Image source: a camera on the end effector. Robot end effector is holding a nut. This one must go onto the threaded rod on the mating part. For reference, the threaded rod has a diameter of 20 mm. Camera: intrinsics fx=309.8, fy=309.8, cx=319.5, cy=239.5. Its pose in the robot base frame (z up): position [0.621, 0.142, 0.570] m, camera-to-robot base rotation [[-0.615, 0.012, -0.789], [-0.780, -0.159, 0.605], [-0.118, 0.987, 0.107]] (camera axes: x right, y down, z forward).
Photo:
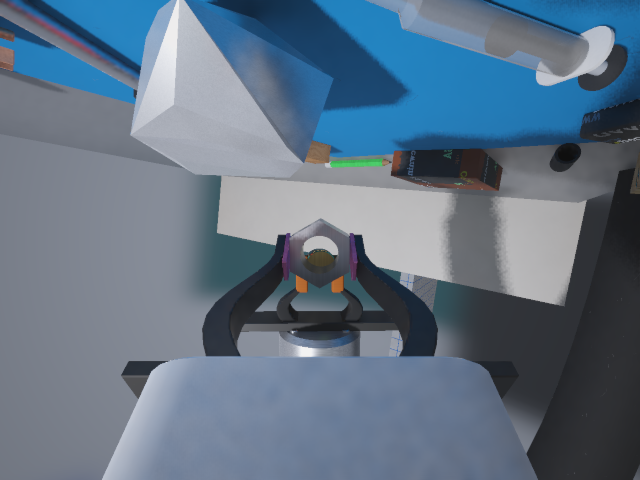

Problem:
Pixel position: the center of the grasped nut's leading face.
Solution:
(320, 249)

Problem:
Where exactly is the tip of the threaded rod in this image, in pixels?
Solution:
(321, 266)

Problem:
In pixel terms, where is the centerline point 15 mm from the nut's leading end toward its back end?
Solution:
(319, 254)

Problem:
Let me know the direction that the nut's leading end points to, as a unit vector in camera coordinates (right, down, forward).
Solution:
[0.05, -0.15, 0.99]

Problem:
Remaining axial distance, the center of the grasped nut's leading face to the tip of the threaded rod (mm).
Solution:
Can't tell exactly when looking along the axis: about 0 to 20 mm. A side view would help.

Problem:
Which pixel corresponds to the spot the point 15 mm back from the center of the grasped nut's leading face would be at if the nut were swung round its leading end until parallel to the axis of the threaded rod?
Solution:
(321, 248)

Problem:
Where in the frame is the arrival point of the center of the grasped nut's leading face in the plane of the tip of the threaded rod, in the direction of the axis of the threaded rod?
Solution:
(320, 249)

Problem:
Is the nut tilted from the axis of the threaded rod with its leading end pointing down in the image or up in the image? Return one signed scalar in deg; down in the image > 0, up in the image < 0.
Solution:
-11

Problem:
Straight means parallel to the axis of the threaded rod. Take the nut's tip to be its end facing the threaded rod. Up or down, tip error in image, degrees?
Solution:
Up 11°

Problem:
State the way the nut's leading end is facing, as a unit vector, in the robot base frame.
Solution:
[-0.81, 0.59, -0.05]

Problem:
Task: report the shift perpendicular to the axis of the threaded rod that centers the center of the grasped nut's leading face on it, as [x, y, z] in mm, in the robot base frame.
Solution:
[0.3, -2.1, 10.1]

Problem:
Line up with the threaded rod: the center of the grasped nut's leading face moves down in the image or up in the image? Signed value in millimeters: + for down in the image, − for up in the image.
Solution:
+10.3

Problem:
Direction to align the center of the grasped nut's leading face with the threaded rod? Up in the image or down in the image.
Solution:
down

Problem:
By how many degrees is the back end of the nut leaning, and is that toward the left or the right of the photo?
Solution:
4°, toward the left.

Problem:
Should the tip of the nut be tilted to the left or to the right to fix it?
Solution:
The tip should be tilted to the left.
